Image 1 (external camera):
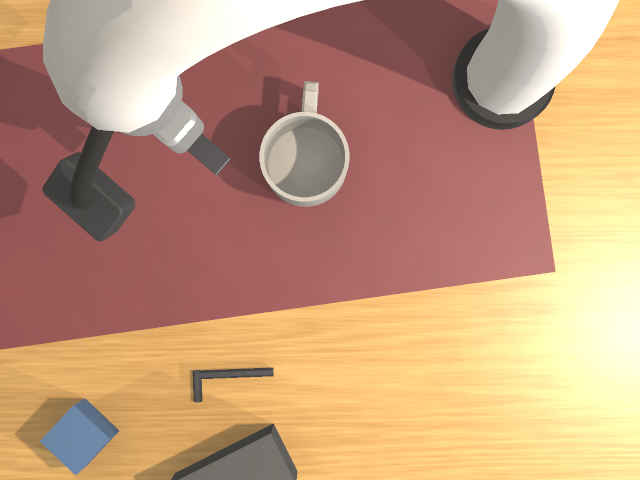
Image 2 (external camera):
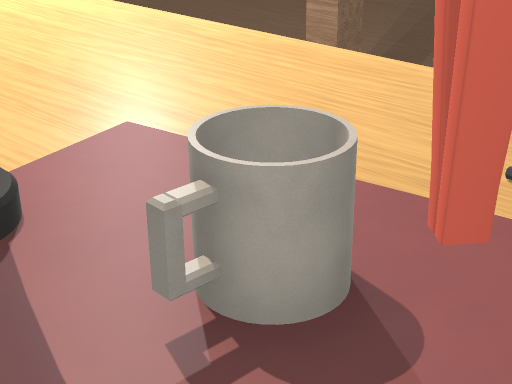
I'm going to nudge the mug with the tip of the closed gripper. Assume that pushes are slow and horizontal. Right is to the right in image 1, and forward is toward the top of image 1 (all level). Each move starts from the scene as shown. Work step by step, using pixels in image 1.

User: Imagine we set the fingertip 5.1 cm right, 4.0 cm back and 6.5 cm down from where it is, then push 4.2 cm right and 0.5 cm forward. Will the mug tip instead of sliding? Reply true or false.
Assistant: Center of mass: (305, 154)
Path: (245, 185) to (293, 179)
The push is 0.6 cm up, and the edge of the base is 3.3 cm past the center of mass.
Tipping takes table friction over about 5.5, and most tables have less.
Answer: false

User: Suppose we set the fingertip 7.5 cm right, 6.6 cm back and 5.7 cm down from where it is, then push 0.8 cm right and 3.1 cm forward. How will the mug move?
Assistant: Center of mass: (305, 154)
Path: (272, 212) to (281, 178)
Looking along the push, its line passes 1.6 cm left of the center of mass.
Pushing on the left turns it clockwise.
Answer: It slides, and turns clockwise by about 10° (seen from above).

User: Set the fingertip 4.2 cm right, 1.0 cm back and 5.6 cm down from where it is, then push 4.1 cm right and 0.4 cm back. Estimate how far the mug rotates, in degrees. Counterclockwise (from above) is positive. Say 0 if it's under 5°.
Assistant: Center of mass: (305, 154)
Path: (235, 150) to (282, 154)
The line of the push goes through the center of mass.
That leaves almost no lever to turn it.
Answer: 0

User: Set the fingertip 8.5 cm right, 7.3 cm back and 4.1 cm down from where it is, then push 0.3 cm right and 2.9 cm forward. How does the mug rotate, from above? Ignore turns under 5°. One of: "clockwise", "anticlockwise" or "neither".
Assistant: Center of mass: (305, 154)
Path: (284, 220) to (286, 186)
Looking along the push, its line passes 1.4 cm left of the center of mass.
Pushing on the left turns it clockwise.
Answer: clockwise

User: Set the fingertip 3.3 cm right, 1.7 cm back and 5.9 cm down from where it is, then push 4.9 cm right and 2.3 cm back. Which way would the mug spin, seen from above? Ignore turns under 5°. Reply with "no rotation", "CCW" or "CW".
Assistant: Center of mass: (305, 154)
Path: (225, 158) to (280, 184)
Looking along the push, its line passes 3.1 cm right of the center of mass.
Pushing on the right turns it counterclockwise.
Answer: CCW

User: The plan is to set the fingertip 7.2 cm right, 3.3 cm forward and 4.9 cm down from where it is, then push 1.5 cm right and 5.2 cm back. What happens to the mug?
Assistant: Center of mass: (305, 154)
Path: (269, 100) to (286, 159)
Looking along the push, its line passes 1.7 cm right of the center of mass.
Pushing on the right turns it counterclockwise.
Answer: It slides, and turns counterclockwise by about 35° (seen from above).

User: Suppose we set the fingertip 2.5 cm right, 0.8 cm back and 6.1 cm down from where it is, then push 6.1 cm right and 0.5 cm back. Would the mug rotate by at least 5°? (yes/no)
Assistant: Center of mass: (305, 154)
Path: (216, 148) to (285, 154)
Looking along the push, its line passes 0.2 cm left of the center of mass.
That leaves almost no lever to turn it.
Answer: no

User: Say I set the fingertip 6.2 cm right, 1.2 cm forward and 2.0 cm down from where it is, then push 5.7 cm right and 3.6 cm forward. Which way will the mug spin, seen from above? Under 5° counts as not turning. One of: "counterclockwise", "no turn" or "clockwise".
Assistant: Center of mass: (305, 154)
Path: (254, 119) to (321, 76)
Looking along the push, its line passes 4.6 cm left of the center of mass.
Pushing on the left turns it clockwise.
Answer: clockwise
